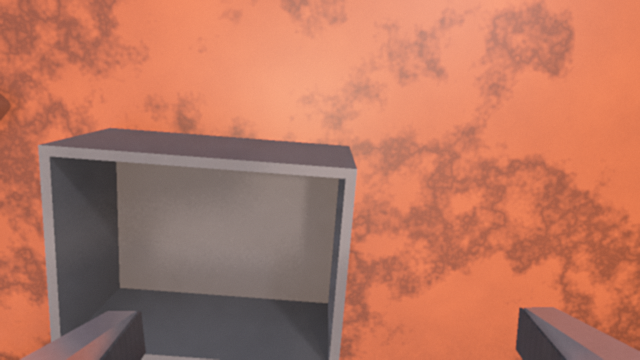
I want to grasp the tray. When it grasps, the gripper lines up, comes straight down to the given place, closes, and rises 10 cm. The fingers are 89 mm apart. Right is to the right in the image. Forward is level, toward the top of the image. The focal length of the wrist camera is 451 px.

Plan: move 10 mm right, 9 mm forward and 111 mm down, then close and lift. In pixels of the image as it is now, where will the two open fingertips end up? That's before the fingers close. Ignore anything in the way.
(255, 185) and (443, 183)

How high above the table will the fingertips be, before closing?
16 mm

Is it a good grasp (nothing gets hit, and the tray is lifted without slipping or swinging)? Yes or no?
Yes

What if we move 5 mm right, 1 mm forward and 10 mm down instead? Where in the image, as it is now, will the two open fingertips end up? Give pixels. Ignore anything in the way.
(176, 306) and (519, 303)

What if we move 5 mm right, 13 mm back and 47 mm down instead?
(214, 290) and (470, 288)

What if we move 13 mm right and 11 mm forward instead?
(195, 289) and (578, 285)
